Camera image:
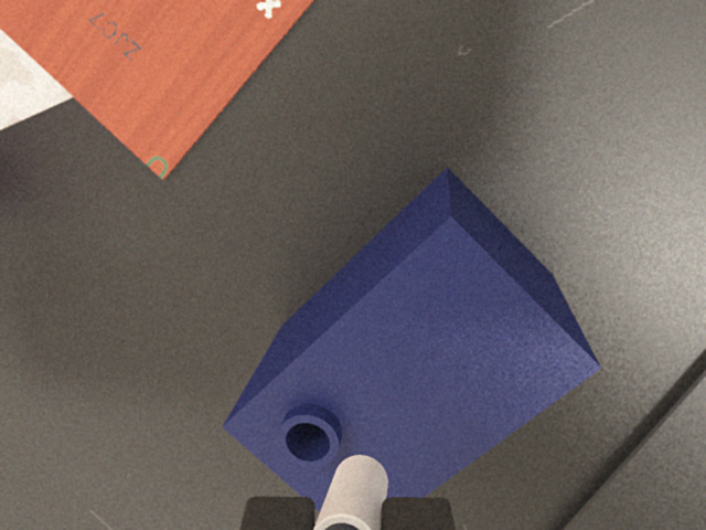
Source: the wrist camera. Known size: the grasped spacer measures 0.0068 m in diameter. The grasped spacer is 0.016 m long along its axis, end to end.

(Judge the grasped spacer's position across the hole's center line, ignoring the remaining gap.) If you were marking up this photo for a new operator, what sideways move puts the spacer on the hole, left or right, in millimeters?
Left, 8.8 mm

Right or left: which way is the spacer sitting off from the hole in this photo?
right

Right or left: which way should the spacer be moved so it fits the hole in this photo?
left

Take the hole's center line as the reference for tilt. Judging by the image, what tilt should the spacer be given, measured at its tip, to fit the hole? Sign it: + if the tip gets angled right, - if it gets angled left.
-3°

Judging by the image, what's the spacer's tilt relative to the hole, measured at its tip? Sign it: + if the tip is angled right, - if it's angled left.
3°

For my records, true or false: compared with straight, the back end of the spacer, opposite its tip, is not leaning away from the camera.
True

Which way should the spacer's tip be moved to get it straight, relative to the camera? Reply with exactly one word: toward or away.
toward

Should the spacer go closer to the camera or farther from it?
Farther

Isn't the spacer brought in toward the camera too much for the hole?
Yes
